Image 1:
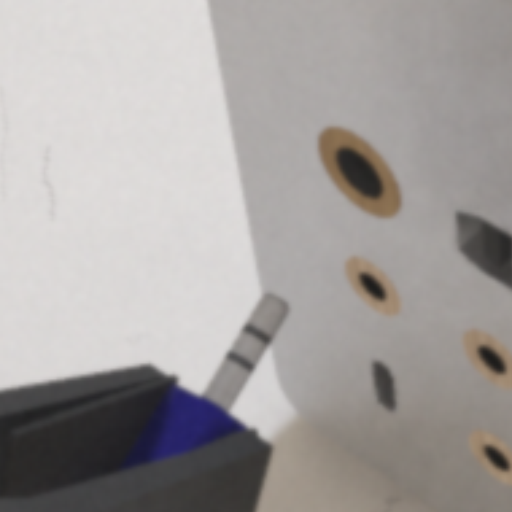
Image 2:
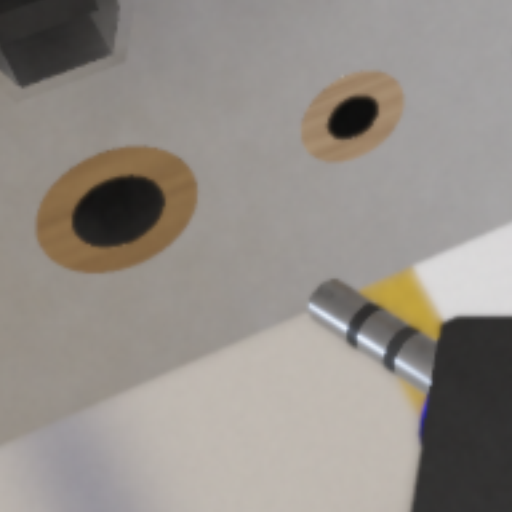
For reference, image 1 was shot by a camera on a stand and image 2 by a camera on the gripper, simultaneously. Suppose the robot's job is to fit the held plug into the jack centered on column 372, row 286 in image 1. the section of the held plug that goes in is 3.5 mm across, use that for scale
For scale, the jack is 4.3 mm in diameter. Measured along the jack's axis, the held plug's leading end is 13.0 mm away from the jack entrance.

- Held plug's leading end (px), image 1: [278, 299]
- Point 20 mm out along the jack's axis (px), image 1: [254, 395]
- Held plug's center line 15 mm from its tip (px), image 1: [207, 416]
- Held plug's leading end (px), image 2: [321, 297]
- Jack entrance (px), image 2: [353, 117]
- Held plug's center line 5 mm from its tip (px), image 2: [372, 330]
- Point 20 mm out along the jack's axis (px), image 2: [479, 305]
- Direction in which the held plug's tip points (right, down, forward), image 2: [-0.76, -0.49, 0.42]
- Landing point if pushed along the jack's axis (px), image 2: [246, 174]
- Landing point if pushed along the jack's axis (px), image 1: [357, 228]

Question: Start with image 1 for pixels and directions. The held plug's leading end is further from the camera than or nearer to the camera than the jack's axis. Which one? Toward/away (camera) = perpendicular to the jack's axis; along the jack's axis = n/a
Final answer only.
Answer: Nearer

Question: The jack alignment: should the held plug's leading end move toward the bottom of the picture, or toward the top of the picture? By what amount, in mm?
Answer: Down, 6.0 mm

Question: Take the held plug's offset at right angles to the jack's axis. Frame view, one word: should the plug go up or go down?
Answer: down

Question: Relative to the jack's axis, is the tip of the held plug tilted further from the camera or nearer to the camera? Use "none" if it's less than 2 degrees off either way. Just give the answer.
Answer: Nearer

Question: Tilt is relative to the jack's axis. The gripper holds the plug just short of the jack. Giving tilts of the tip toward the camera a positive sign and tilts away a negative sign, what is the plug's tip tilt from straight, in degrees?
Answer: +15°

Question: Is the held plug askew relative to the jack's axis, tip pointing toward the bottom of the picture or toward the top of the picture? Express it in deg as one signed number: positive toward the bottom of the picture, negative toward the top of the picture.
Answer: -16
